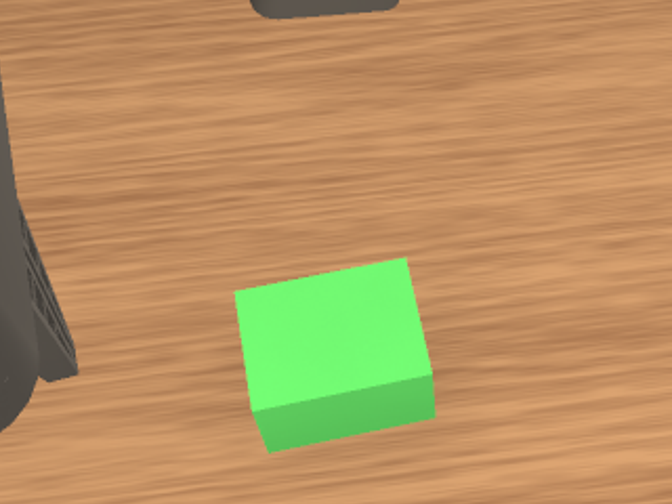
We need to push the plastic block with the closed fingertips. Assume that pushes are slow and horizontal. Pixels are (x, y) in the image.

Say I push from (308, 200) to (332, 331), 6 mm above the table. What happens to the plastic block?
It slides along with almost no turn.

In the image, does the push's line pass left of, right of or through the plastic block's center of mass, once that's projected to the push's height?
Through it

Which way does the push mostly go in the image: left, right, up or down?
down
